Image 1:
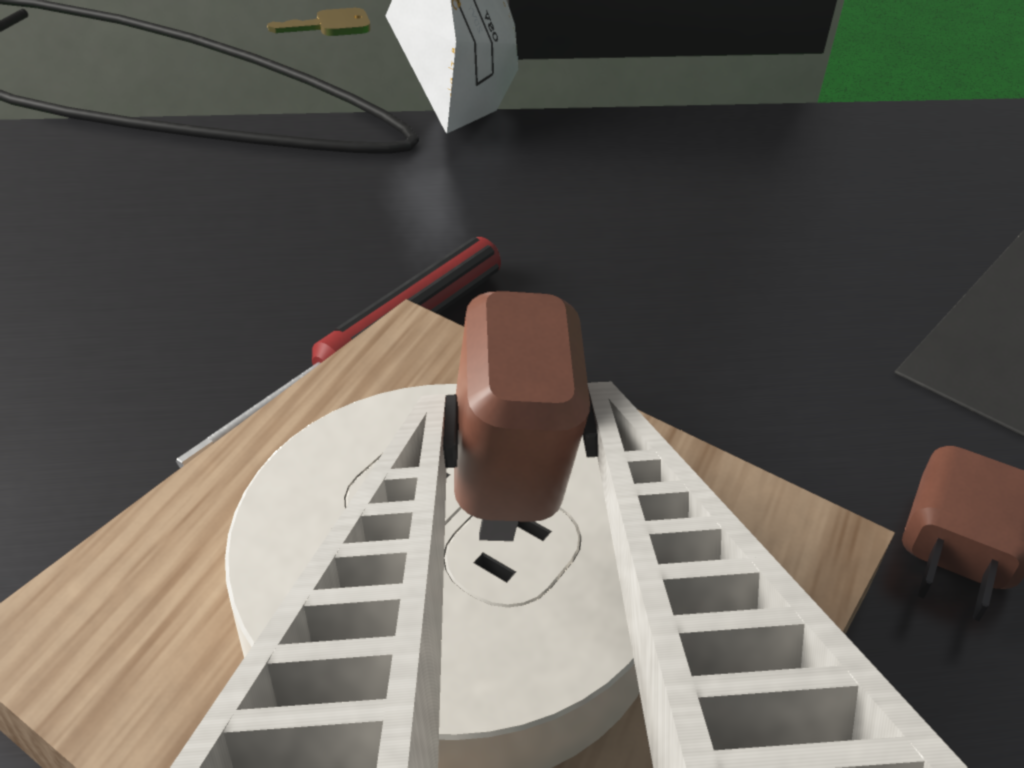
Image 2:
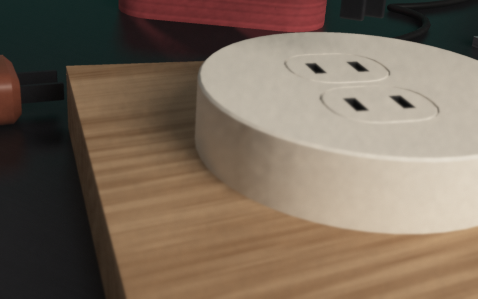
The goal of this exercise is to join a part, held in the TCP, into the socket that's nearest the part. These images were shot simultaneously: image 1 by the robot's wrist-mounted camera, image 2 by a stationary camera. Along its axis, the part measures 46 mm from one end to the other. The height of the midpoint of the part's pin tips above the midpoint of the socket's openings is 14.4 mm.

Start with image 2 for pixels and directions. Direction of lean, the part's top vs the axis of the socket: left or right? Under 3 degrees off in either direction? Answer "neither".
neither

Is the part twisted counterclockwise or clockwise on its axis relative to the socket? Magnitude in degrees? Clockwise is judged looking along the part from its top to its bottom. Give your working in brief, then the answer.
Across its bottom, its midline runs from [351, 16] to [372, 19]
Matched to the socket, that would run from [356, 16] to [367, 19]
So it's rolled about 38° counterclockwise
Answer: Counterclockwise, 38 degrees

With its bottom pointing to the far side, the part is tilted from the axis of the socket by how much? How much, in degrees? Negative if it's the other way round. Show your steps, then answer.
If it were straight, the part would be seen about 75° from end-on
It's seen about 84° from end-on
Its top leans 84 - 75 = 9° to the far side, so its bottom points to the near side
Answer: -9
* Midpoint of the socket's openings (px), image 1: [513, 546]
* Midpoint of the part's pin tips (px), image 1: [494, 509]
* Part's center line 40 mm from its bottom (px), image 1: [523, 368]
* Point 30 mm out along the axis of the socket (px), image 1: [520, 440]
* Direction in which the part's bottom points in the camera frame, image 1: [-0.13, 0.65, 0.75]
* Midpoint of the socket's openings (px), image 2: [336, 67]
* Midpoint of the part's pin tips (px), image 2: [362, 18]
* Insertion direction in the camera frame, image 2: [-0.07, 0.90, 0.43]
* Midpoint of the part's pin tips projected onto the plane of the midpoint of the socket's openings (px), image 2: [354, 68]
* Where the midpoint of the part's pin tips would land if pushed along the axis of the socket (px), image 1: [492, 557]

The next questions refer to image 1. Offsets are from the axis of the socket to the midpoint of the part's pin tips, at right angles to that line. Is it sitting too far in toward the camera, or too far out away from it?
Too far in toward the camera

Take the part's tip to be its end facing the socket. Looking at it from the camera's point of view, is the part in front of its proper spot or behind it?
front

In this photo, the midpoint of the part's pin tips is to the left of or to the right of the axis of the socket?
Left

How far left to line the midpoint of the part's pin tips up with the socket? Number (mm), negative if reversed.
-3.9
